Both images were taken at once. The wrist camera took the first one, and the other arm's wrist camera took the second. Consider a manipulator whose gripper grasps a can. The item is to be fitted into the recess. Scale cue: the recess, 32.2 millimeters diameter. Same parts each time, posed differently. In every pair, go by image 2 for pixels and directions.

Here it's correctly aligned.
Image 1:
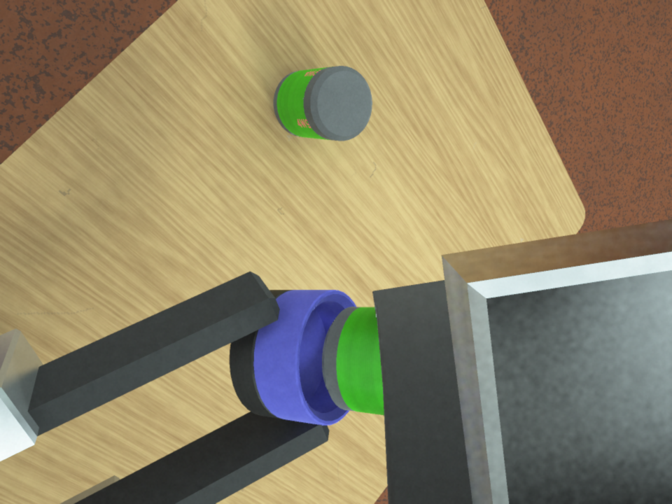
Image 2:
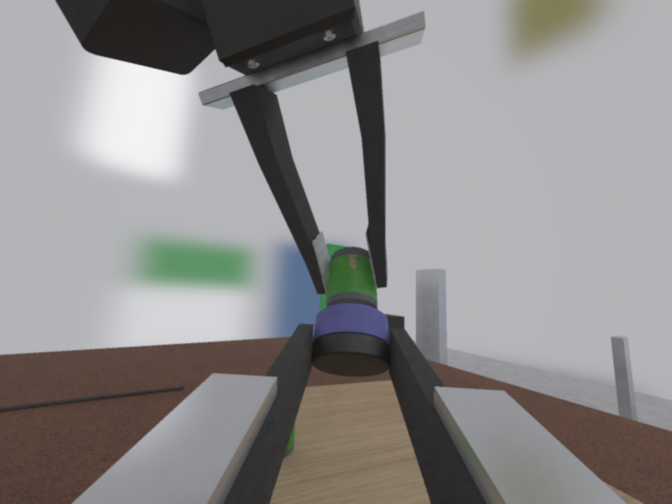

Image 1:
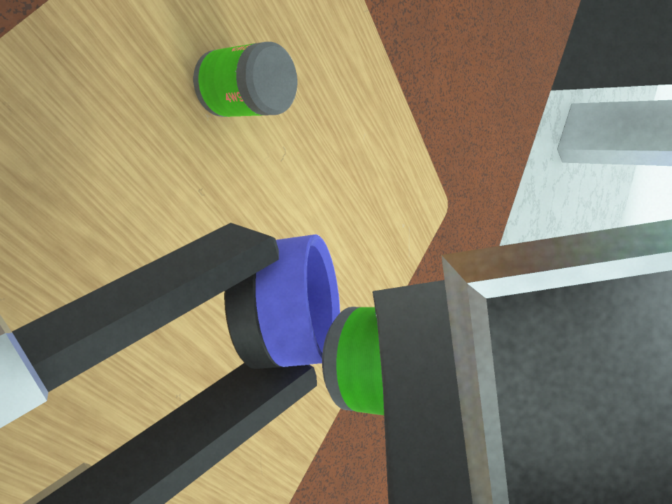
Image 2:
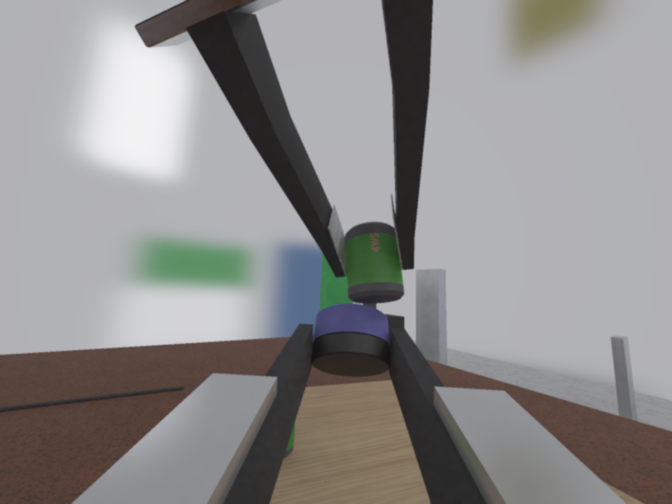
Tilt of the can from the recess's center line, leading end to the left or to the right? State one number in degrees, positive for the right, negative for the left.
3

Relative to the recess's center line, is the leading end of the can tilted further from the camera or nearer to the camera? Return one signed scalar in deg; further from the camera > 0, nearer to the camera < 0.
19

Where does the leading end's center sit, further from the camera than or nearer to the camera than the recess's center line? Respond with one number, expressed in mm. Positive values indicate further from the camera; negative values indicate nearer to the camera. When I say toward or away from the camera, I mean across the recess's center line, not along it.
-13

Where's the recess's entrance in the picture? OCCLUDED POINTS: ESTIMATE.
[351, 320]

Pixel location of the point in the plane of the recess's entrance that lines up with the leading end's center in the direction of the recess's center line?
[376, 309]

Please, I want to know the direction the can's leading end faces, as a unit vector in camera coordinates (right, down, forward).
[0.03, 0.94, -0.35]
